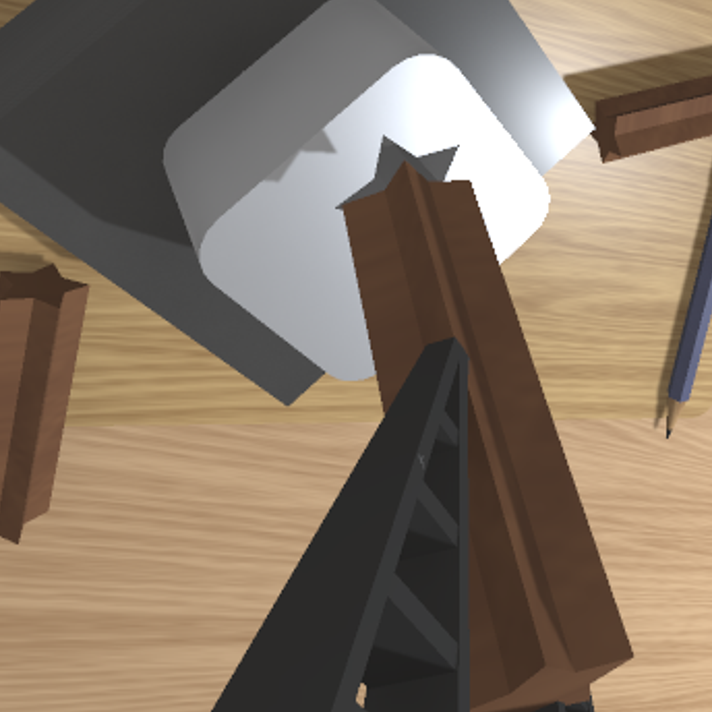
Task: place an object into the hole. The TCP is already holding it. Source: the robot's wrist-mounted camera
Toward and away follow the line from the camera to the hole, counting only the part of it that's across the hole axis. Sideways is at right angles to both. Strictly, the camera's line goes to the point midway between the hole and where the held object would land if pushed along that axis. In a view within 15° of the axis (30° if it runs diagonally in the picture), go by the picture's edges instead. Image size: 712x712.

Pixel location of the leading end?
(408, 205)
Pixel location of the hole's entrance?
(405, 193)
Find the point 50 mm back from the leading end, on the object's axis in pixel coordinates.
(481, 476)
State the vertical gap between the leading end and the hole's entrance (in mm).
17.7 mm
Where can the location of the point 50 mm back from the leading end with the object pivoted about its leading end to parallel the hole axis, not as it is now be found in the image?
(552, 385)
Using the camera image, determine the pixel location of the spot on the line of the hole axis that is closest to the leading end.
(441, 237)
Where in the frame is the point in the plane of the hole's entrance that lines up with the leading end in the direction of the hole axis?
(373, 162)
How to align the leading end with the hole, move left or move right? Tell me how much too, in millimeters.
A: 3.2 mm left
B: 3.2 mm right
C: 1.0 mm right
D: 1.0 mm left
C
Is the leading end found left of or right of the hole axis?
Left
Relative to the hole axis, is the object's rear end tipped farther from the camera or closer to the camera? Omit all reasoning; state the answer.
Farther
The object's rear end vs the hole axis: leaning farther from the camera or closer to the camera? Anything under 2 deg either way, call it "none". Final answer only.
Farther
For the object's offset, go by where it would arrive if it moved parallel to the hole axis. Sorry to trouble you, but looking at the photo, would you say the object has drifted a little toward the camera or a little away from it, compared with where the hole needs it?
toward
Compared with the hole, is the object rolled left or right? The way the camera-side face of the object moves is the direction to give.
Right
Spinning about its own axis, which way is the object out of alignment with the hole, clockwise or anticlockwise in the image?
It's out clockwise.
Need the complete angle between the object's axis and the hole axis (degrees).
20 deg
